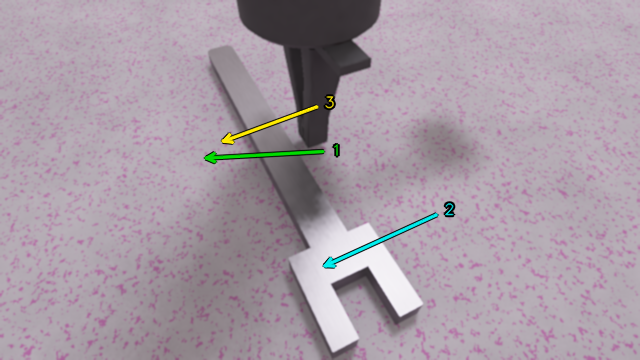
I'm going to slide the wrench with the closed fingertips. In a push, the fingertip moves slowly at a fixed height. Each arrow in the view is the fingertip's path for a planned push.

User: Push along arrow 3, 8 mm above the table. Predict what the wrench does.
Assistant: It slides, and turns counterclockwise by about 20° (seen from above).
